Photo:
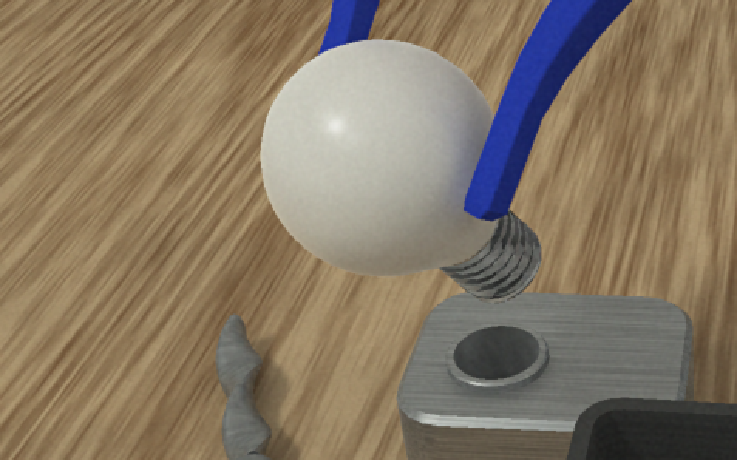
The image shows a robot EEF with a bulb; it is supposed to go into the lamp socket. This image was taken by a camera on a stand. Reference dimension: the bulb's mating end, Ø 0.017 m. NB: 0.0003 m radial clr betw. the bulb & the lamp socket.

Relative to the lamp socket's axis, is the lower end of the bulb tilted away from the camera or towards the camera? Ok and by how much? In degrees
away, 22°
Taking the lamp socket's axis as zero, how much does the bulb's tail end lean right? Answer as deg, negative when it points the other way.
-27
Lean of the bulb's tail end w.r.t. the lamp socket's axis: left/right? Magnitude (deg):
left, 27°
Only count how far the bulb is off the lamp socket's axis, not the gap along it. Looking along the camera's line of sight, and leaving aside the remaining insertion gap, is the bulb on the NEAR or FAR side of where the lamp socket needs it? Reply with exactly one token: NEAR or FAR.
NEAR
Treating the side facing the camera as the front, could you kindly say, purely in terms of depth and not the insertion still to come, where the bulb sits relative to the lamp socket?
In front of it
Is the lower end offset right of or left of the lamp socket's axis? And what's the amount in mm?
right, 4 mm
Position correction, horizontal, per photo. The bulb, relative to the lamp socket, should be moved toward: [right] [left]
Left
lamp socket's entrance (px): [496, 352]
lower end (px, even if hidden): [504, 265]
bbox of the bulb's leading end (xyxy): [469, 229, 540, 302]
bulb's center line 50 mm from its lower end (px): [345, 125]
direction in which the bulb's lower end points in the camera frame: [0.39, 0.43, 0.82]
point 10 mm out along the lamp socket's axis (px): [491, 313]
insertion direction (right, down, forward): [0.01, 0.81, 0.59]
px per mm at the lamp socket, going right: 4.9
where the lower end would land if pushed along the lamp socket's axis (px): [517, 377]
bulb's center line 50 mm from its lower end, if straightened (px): [476, 19]
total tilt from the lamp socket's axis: 34°
